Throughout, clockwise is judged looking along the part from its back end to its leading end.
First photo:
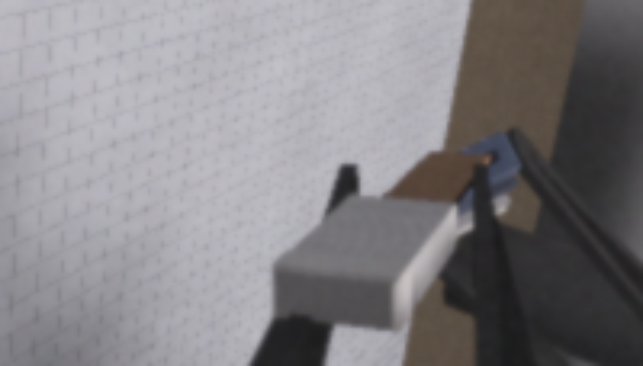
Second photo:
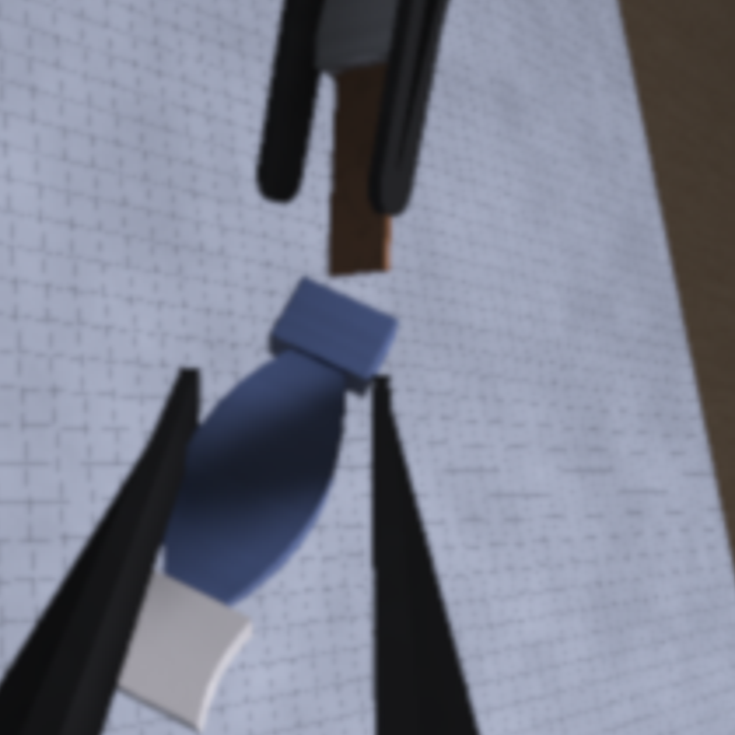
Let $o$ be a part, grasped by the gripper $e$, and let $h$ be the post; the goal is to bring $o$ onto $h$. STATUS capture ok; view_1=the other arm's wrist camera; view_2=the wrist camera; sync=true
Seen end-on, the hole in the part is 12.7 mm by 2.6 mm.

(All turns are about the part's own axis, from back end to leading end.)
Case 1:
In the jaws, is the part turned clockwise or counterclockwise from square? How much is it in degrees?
clockwise, 3 degrees
